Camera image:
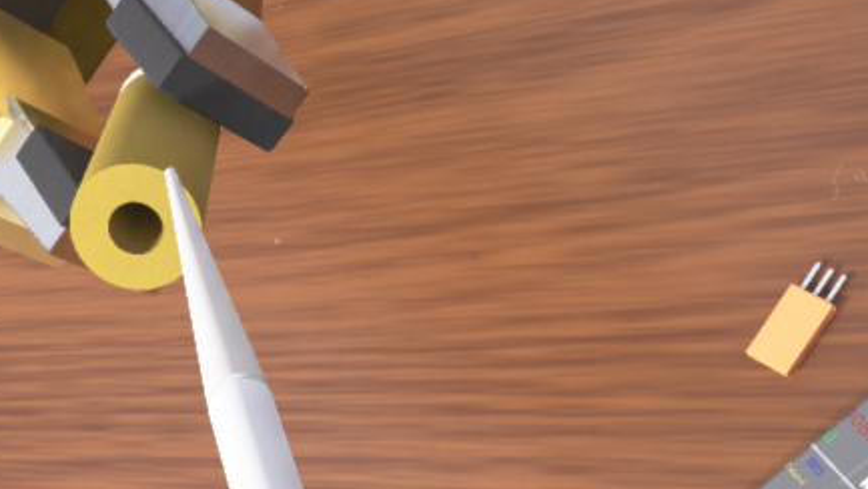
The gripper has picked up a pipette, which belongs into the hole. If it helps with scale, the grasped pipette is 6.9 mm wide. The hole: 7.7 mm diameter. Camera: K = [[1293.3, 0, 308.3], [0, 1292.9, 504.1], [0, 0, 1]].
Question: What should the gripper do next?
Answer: Swing the pipette's tail end 16° to the left and 7° nearer to the camera, pivoting on its leading end. Move the pipette 2 mm to the left and 10 mm further from the camera. Then guide it straight in.
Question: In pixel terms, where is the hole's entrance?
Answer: (135, 228)
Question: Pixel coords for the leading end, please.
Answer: (170, 172)
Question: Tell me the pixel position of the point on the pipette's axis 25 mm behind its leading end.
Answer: (202, 278)
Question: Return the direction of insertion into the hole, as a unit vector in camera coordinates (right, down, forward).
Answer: [0.00, -0.55, 0.84]
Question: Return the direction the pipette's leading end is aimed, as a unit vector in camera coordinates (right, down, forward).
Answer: [-0.23, -0.69, 0.69]
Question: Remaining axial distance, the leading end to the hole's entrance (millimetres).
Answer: 2 mm
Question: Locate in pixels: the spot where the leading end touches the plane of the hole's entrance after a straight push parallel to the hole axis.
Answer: (171, 167)
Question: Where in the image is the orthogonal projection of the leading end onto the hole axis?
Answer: (134, 233)
